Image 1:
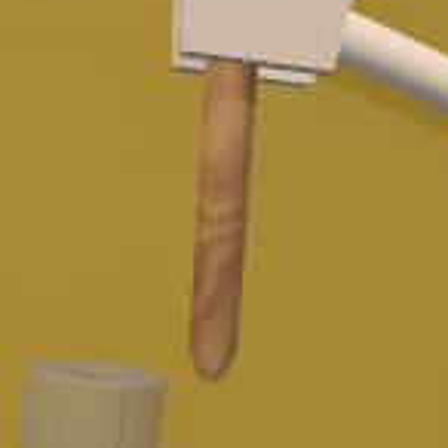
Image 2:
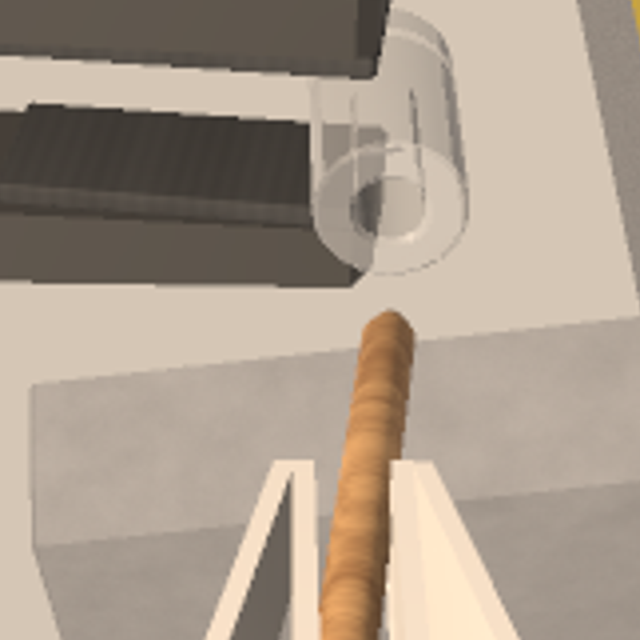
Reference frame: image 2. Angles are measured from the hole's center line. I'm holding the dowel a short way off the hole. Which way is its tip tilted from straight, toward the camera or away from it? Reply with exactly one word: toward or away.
away

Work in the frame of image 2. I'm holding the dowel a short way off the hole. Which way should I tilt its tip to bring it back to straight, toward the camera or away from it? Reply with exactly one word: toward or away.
toward

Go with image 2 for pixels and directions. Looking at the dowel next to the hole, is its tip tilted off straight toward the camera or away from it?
Its tip is tilted off away from the camera.

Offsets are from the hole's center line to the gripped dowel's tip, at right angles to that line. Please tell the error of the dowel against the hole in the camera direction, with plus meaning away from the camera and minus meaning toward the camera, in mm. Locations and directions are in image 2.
+10.4 mm

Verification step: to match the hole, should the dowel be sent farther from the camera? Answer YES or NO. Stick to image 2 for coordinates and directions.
NO

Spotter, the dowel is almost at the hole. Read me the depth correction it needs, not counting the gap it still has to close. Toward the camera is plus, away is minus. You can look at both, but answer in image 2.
+10.4 mm

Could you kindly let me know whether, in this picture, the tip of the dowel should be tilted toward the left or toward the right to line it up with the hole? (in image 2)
The tip should be tilted toward the left.

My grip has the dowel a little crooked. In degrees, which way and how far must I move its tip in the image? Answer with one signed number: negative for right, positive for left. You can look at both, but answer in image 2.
6°

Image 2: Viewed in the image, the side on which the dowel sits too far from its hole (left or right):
Left

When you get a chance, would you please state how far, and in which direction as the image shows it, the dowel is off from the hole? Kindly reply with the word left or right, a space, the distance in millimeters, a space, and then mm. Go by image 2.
left 0.7 mm
